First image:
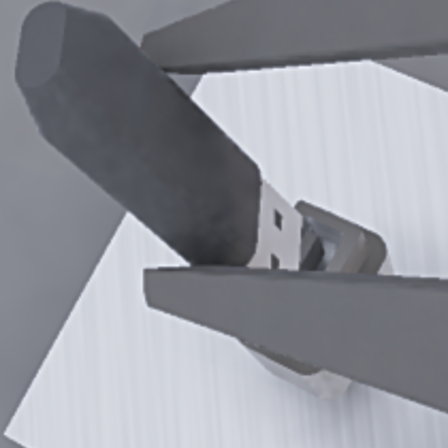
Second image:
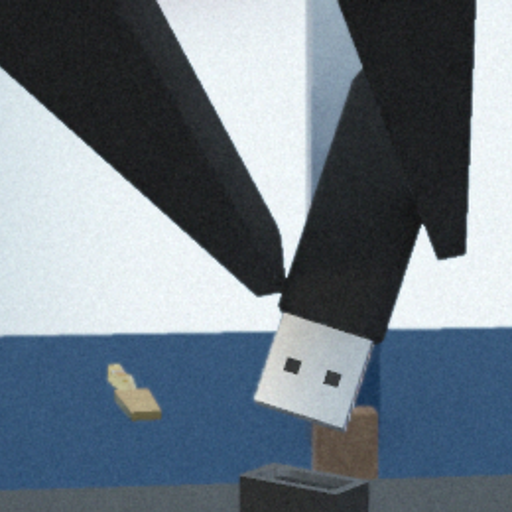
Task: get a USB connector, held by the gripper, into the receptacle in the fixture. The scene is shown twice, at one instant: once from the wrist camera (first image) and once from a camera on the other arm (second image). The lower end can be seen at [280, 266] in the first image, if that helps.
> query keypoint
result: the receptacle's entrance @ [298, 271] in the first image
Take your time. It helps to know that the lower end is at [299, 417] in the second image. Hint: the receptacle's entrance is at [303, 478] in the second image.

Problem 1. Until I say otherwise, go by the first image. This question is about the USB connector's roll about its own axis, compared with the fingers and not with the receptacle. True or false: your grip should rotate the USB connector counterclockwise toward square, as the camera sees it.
False
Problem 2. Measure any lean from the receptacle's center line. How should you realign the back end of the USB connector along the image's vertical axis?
Tilt it down
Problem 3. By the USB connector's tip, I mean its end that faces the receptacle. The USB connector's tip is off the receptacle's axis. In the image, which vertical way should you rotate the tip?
Up
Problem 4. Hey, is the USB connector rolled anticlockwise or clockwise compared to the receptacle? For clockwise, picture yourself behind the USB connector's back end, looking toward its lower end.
Anticlockwise
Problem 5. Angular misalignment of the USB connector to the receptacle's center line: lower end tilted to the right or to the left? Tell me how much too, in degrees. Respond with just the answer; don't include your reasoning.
Right, 18°
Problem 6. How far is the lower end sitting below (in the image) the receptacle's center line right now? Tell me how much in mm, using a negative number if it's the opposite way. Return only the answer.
1
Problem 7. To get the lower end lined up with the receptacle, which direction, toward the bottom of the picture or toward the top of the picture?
Up
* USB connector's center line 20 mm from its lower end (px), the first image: [192, 184]
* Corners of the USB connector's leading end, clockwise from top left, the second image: [252, 400], [343, 430], [345, 433], [255, 404]
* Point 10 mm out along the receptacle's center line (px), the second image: [303, 401]
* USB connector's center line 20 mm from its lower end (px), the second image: [348, 267]
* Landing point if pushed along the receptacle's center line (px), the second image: [299, 475]
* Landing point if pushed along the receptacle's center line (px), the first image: [287, 278]
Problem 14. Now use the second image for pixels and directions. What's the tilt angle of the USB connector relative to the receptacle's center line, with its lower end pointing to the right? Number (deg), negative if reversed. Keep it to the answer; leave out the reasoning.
-18
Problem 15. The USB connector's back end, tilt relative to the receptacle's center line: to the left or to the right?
Right
